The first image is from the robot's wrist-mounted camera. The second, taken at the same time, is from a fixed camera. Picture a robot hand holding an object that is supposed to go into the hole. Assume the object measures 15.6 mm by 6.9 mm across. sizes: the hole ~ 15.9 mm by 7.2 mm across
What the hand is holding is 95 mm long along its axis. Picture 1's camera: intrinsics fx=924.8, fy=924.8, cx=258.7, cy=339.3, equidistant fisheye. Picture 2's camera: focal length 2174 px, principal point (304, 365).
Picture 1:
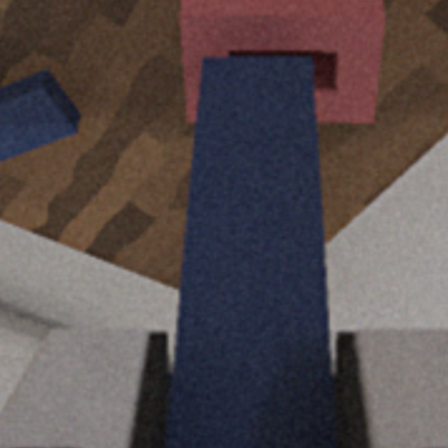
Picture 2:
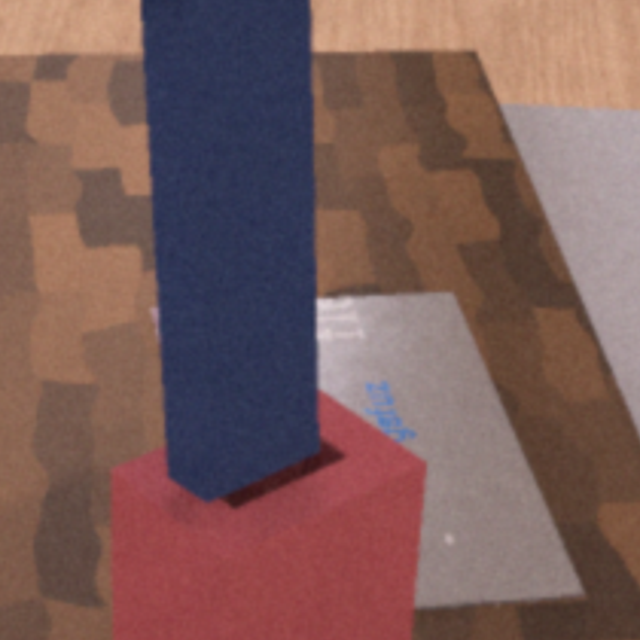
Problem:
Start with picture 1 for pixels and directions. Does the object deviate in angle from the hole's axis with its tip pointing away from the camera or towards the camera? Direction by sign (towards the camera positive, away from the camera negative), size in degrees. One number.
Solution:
-5.4
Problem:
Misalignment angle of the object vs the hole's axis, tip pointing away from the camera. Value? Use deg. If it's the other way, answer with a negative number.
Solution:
5.4
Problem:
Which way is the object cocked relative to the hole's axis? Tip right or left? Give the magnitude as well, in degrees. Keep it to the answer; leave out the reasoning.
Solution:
0.1° right
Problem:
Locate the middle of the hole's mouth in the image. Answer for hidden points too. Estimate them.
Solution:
(281, 71)
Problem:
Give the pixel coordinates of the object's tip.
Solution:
(257, 76)
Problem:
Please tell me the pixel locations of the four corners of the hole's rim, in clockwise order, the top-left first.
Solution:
(226, 51), (337, 52), (334, 90), (227, 90)
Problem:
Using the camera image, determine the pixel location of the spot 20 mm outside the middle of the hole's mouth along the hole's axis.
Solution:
(283, 165)
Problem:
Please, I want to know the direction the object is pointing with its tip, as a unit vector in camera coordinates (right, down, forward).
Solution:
[0.01, -0.76, 0.65]
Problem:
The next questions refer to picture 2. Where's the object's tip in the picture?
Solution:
(244, 464)
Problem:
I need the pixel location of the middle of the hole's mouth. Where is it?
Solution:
(270, 465)
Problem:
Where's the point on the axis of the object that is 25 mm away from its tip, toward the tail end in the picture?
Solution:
(236, 257)
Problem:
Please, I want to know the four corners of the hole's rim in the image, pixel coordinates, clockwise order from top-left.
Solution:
(192, 475), (304, 426), (346, 455), (234, 507)
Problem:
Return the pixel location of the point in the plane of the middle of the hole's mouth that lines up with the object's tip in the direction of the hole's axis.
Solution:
(243, 476)
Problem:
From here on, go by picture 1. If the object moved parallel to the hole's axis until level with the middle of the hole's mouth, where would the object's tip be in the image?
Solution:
(257, 69)
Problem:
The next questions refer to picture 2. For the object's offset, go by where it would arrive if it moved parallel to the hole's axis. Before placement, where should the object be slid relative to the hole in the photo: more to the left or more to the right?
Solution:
It should be slid more to the right.
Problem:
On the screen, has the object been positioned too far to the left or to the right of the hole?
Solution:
It has been positioned too far to the left.
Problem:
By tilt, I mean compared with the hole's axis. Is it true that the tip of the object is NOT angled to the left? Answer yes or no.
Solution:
yes
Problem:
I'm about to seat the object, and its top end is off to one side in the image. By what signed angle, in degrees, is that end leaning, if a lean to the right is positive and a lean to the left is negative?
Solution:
-3.6°
